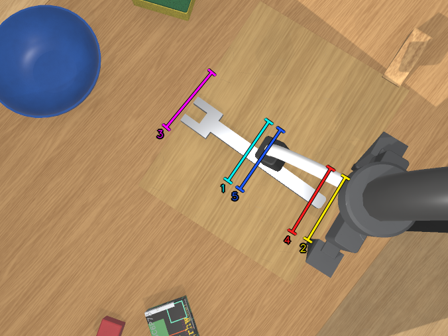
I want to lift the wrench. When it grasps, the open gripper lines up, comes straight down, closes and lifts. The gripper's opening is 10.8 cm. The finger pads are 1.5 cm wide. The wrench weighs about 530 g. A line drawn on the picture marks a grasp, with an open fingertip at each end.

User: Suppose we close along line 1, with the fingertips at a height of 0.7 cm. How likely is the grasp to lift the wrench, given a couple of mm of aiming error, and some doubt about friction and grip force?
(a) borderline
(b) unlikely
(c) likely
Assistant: c
